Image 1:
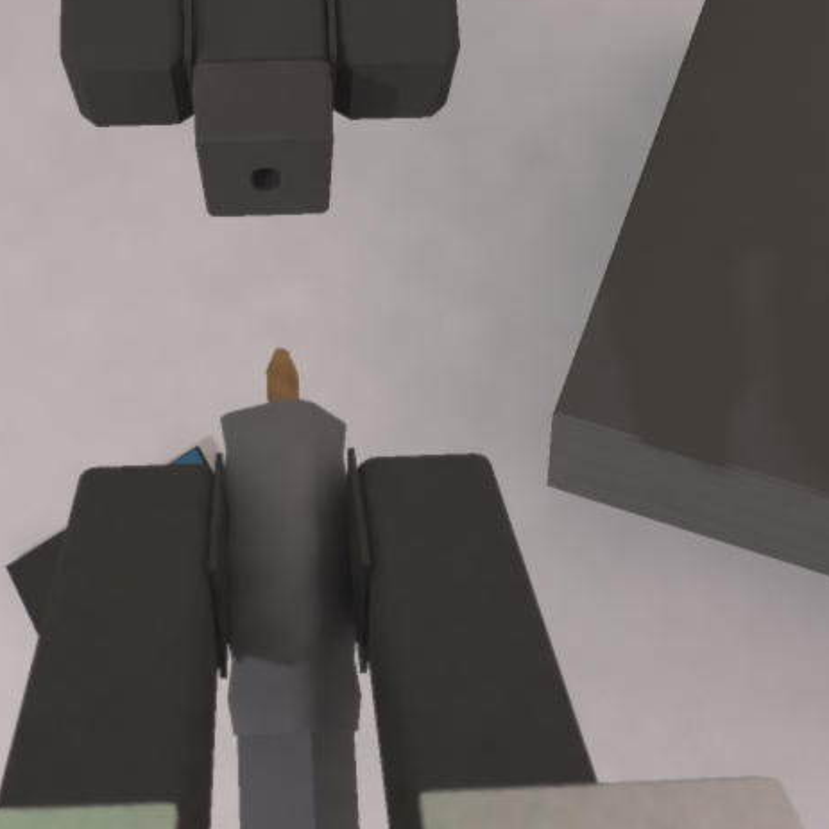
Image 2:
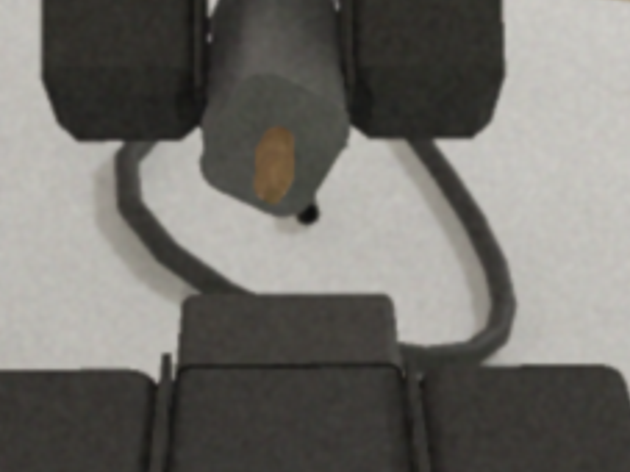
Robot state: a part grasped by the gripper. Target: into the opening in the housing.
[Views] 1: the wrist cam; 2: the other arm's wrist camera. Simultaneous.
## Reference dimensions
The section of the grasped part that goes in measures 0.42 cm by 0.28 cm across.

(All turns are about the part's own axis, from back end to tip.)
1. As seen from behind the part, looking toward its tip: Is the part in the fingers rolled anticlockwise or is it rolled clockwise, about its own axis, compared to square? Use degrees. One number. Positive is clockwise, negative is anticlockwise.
-29

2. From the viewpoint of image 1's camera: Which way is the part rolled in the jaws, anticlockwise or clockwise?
anticlockwise
